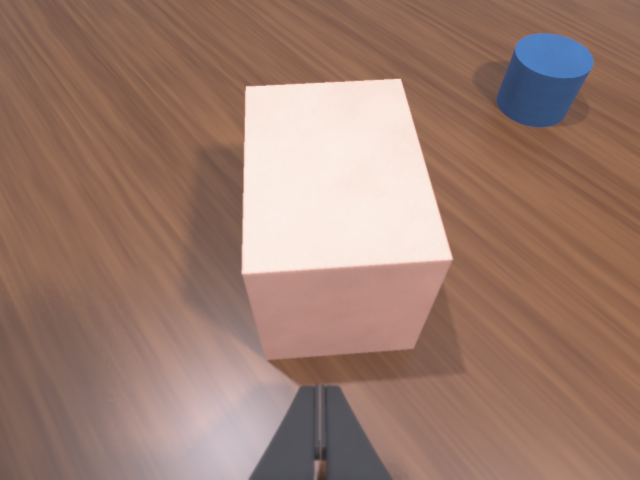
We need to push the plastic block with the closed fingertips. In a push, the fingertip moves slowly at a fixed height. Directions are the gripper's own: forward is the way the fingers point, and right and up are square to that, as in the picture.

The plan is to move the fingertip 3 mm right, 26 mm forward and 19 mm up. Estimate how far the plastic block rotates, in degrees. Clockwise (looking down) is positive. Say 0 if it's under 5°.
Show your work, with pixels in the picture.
The push goes from [319, 391] to [328, 291].
In the picture, it goes mostly up.
The center of mass is at [332, 221].
The push's line passes through the center of mass.
Pushing up, through the center of mass, slides it with almost no turn.
Answer: 0
